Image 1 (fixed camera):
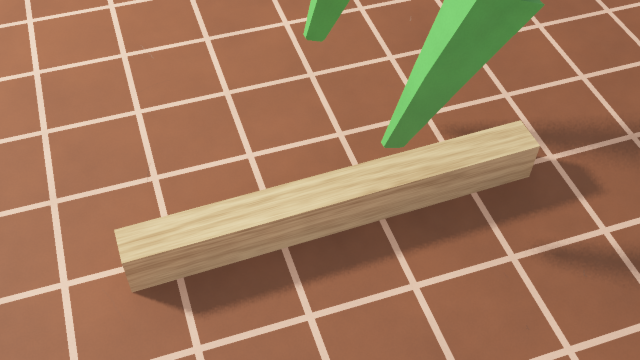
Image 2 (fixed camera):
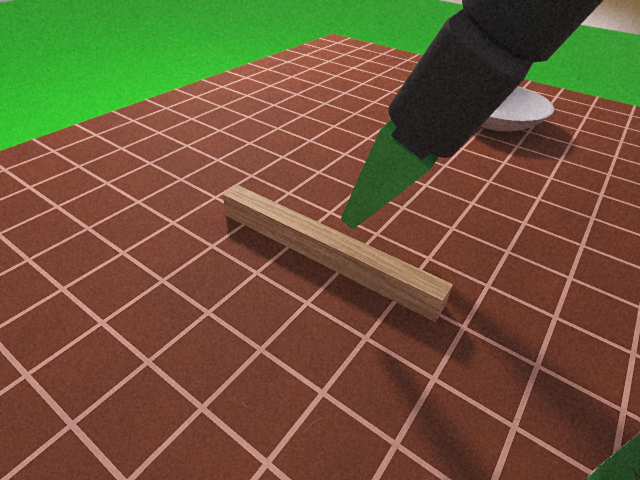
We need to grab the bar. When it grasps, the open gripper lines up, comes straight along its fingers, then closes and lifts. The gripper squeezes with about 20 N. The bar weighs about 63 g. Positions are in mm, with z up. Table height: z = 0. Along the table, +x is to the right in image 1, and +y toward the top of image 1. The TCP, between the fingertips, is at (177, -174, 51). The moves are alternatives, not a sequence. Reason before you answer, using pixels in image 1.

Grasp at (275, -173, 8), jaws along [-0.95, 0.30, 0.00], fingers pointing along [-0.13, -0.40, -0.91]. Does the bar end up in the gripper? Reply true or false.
Open fingertips: (450, 130) and (602, 165)
Their height above the table: 8 mm
Way in: clear.
The fingers overlap it by 16 mm from their tips.
They only catch its edge, so the first finger pushes it aside.
Answer: false

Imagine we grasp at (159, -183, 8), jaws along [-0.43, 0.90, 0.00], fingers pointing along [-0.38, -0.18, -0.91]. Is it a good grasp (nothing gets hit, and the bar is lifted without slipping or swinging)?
Open fingertips: (282, 109) and (347, 214)
Their height above the table: 8 mm
Way in: a finger hits the bar at (371, 186).
Answer: No

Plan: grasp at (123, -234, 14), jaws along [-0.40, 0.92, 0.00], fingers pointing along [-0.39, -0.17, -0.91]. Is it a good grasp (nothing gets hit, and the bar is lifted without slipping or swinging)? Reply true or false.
Open fingertips: (210, 168) and (267, 296)
Their height above the table: 14 mm
Way in: clear.
The fingers overlap it by 14 mm from their tips.
Width at the pads: 20 mm
Once gripped, the pads press on it head-on.
Weight: about 63 g
Center of mass: (337, 201)
The pads can hold that.
Answer: true
